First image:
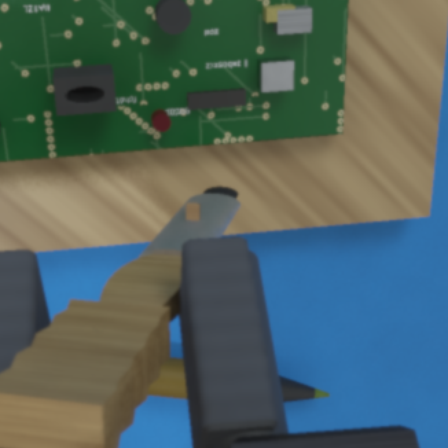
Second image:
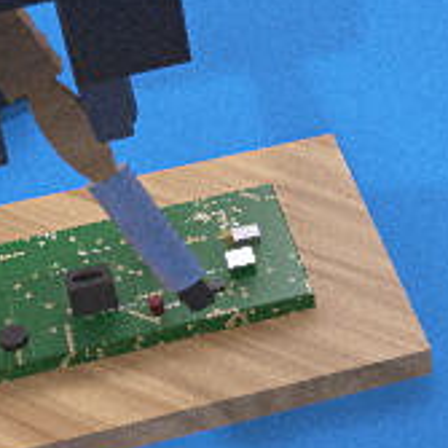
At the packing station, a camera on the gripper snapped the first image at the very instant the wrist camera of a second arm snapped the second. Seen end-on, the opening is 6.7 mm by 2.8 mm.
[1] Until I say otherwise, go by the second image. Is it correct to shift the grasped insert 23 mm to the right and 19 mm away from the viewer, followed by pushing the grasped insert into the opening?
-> Not yet. That move goes the wrong way. Tilt the grasped insert's rear end 20.3 deg to the right and 7.2 deg toward the viewer, pivoting on its tip. Shift the grasped insert 23 mm to the left and 19 mm away from the viewer. Then guide it straight in.

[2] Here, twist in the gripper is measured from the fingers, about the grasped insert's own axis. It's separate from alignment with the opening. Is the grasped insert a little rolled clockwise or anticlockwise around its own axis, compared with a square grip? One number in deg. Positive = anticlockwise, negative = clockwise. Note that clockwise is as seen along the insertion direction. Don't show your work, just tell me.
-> -1.5
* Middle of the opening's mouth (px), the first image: [85, 95]
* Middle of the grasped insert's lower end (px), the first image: [221, 192]
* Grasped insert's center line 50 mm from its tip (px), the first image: [146, 293]
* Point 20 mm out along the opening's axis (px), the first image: [87, 128]
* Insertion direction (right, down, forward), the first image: [-0.11, -0.43, 0.90]
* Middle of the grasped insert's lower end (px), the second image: [204, 305]
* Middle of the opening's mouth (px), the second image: [87, 276]
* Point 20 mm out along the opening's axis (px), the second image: [65, 205]
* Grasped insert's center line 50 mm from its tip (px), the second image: [69, 126]
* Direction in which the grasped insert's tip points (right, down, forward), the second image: [0.40, 0.60, 0.69]
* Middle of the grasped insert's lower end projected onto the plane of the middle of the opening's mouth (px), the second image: [205, 309]
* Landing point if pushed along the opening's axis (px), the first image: [220, 190]
